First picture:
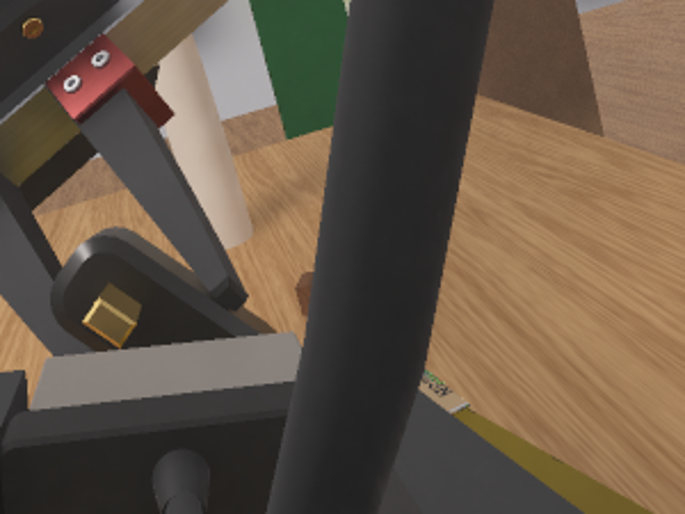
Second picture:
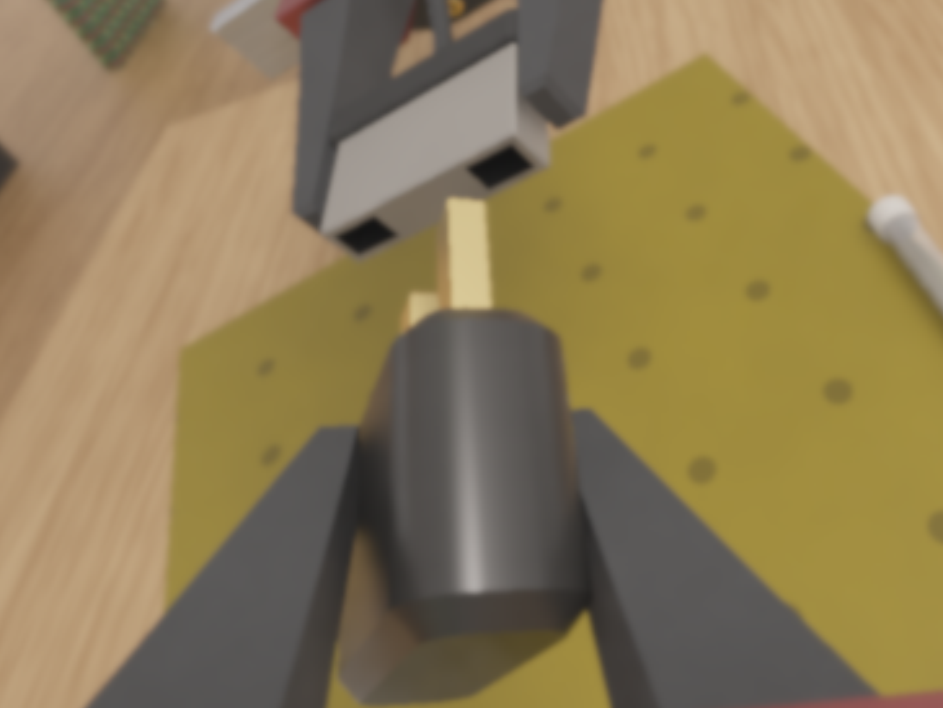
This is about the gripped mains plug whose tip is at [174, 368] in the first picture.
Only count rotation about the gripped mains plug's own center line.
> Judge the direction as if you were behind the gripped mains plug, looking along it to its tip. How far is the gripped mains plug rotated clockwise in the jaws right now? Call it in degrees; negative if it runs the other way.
13.7
